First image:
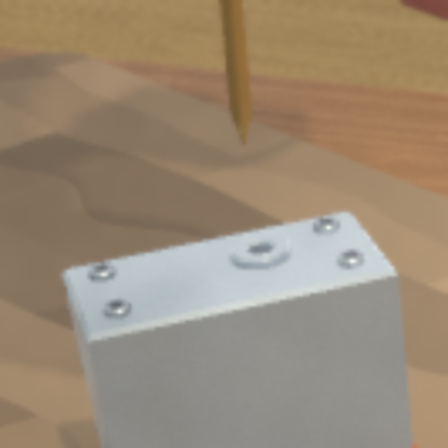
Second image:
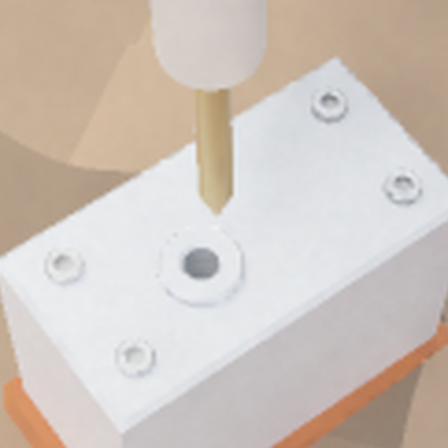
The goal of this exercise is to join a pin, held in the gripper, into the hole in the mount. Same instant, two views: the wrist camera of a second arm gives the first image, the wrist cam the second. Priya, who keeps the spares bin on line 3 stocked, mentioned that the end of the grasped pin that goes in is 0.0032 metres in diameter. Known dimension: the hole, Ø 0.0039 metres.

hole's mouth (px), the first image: (259, 247)
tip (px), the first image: (243, 144)
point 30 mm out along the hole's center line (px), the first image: (231, 45)
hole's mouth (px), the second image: (201, 261)
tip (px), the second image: (216, 213)
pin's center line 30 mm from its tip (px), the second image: (210, 45)
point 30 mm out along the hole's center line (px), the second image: (200, 97)
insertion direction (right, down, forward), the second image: [-0.03, 0.47, 0.88]
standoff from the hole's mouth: 15 mm
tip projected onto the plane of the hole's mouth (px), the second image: (216, 285)
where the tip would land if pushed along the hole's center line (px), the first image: (257, 238)

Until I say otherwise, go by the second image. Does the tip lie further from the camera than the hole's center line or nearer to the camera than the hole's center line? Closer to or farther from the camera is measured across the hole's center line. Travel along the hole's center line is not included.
nearer

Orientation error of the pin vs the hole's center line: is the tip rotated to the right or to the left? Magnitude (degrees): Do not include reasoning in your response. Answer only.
right, 1°

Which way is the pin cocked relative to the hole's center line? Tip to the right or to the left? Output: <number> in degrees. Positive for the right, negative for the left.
1

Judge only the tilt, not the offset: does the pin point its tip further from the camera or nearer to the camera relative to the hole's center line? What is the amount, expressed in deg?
further, 4°

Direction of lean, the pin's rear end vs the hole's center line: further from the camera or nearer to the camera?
nearer

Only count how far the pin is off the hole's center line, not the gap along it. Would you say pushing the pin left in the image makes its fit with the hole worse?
No

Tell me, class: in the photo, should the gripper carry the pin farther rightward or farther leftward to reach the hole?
It should carry it farther leftward.
